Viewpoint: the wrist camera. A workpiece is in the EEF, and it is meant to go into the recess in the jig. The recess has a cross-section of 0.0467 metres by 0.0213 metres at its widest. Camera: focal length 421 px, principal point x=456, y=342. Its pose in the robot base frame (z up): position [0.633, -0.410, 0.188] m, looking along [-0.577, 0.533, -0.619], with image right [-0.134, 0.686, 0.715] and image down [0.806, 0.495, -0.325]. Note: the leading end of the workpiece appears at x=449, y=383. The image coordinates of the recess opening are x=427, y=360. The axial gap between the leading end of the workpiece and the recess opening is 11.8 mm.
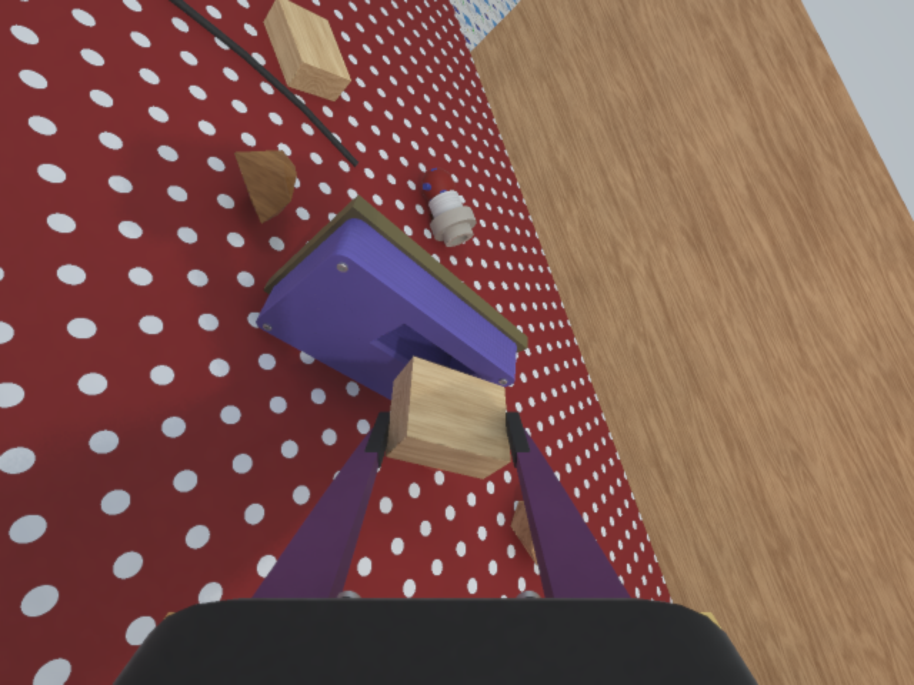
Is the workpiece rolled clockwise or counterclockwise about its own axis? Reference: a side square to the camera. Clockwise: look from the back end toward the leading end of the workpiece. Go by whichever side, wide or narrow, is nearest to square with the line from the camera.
clockwise
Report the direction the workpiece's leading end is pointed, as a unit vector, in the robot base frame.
[-0.99, -0.04, -0.15]
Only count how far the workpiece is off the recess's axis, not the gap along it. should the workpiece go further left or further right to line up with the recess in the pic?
further left
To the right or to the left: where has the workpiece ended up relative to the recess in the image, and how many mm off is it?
To the right, 12 mm
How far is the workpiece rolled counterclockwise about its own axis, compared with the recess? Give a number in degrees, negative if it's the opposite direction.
+16
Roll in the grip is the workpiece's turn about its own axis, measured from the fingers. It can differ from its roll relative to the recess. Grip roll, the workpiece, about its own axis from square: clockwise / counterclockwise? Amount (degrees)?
clockwise, 30°
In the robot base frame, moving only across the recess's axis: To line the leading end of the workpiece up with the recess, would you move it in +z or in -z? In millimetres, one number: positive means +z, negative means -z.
-10
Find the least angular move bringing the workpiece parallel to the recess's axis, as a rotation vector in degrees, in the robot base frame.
[0, 8, -2]
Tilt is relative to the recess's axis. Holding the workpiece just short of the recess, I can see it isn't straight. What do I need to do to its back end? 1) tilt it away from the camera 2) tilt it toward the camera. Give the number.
1
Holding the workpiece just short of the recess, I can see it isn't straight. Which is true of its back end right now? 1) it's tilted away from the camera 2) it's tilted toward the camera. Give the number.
2
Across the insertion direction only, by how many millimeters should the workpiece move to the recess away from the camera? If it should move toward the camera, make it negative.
+3 mm
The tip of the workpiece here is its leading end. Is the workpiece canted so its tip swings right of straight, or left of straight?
Left
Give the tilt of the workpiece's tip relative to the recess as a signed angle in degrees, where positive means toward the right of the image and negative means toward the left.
-7°
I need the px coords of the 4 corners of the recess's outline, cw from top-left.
x=375, y=343, x=404, y=327, x=476, y=376, x=446, y=387
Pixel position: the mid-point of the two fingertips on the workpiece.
x=448, y=419
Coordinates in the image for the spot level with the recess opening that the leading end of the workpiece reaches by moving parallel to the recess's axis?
x=453, y=361
